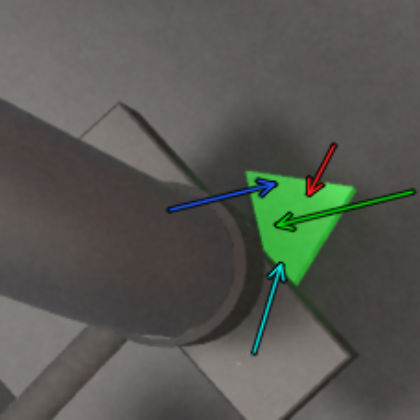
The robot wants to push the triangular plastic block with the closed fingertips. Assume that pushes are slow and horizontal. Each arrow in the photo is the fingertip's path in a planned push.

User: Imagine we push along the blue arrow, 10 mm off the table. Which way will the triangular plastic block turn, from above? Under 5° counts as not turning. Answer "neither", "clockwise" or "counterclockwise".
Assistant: clockwise
